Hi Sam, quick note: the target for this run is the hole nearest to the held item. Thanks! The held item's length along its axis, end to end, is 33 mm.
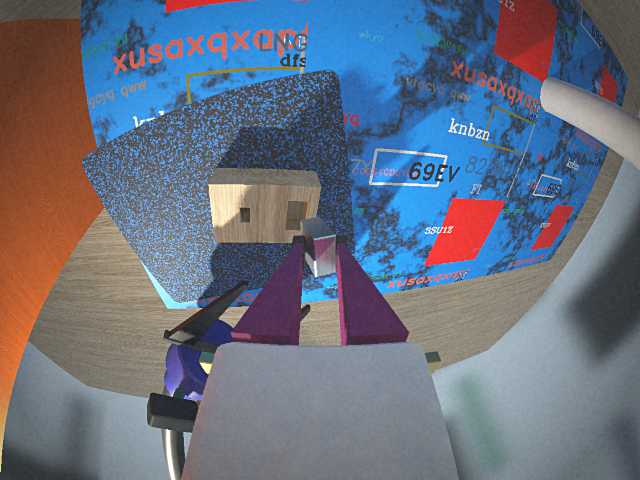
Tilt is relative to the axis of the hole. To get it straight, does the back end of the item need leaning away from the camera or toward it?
Away from the camera
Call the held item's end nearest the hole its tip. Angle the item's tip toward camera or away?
toward
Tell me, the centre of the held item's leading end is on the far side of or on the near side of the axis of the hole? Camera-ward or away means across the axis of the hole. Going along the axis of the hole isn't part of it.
near side
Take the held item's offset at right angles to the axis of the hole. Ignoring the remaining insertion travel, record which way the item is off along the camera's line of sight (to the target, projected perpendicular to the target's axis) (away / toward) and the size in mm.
Toward, 3 mm
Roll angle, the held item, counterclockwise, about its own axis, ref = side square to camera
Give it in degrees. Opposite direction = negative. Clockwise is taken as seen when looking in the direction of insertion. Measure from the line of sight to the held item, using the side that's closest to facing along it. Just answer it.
-27
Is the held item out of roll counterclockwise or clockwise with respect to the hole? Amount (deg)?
8° counterclockwise
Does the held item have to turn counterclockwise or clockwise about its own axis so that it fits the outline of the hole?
clockwise
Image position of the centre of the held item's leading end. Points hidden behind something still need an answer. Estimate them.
(310, 235)
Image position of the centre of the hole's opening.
(296, 216)
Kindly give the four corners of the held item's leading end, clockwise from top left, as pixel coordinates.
(300, 220), (318, 217), (319, 249), (303, 252)
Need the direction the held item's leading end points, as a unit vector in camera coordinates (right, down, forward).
[-0.32, -0.43, 0.85]
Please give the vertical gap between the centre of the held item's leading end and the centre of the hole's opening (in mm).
31
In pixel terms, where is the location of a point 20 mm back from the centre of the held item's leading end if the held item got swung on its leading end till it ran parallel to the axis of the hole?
(314, 254)
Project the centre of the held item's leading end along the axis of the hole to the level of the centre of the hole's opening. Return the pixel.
(305, 211)
